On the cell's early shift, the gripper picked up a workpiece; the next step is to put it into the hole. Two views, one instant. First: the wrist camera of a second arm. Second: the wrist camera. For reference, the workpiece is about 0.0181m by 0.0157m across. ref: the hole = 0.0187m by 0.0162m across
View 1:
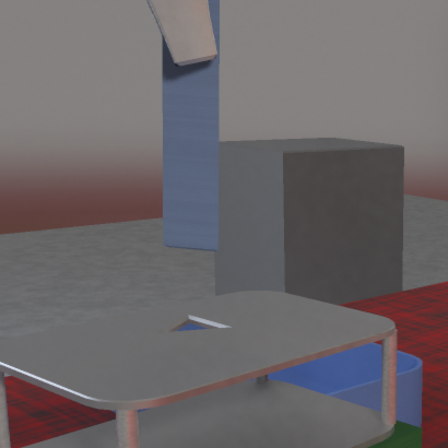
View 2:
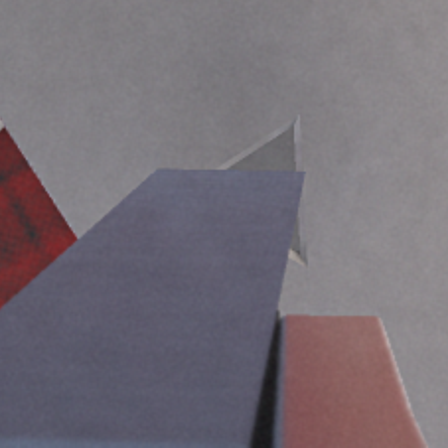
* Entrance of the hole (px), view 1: [192, 324]
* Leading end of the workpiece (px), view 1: [198, 247]
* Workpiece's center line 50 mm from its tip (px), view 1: [199, 85]
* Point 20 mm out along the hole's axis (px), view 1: [190, 263]
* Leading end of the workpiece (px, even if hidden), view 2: [231, 212]
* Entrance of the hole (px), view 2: [259, 193]
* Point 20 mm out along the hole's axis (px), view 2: [251, 226]
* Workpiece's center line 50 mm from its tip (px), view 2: [168, 332]
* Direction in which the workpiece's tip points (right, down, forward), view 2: [0.04, 0.03, 1.00]
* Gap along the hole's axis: 24.6 mm
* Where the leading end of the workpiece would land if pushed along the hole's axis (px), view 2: [244, 174]
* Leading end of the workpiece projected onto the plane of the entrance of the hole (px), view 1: [201, 322]

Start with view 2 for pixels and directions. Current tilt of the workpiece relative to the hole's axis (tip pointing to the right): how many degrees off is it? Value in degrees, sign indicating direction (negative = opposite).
1

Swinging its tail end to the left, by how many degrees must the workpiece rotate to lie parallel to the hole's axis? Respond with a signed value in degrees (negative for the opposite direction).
-1

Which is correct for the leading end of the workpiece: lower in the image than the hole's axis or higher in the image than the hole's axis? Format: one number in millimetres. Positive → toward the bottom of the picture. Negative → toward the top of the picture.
-2.7

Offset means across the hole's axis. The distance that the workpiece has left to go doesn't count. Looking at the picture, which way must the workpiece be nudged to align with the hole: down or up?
Down

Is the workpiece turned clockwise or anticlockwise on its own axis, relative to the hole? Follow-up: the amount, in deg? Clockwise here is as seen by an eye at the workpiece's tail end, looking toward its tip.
Clockwise, 34 degrees

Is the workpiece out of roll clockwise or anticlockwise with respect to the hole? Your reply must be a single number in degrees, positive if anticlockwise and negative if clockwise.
-34

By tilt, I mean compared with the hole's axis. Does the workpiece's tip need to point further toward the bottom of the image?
No

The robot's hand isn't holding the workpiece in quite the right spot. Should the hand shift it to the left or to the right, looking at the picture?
It should shift it to the right.

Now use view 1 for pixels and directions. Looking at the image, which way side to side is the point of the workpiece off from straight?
Left

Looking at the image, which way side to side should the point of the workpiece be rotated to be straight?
Right
